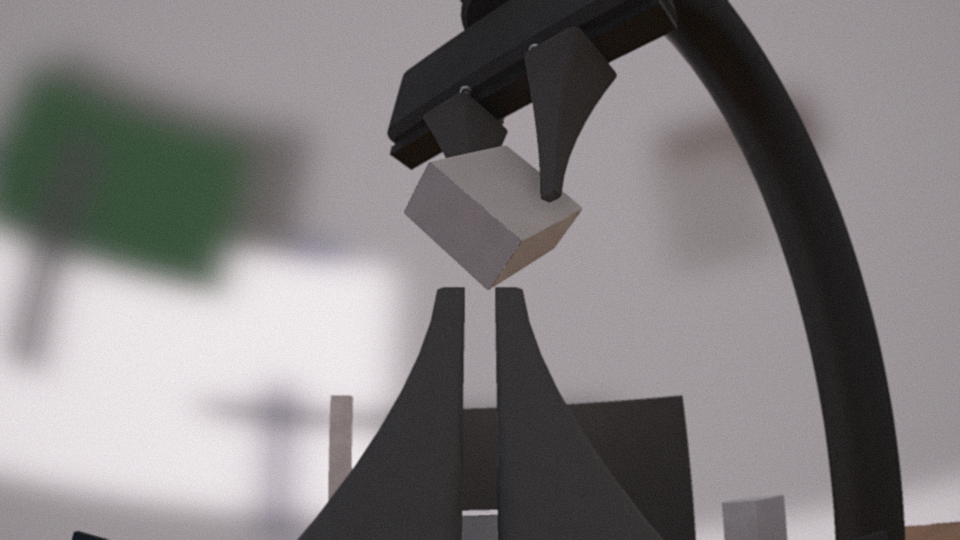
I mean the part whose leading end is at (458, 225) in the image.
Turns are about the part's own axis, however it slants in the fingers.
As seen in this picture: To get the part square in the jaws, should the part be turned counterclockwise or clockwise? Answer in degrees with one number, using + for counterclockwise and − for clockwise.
-30
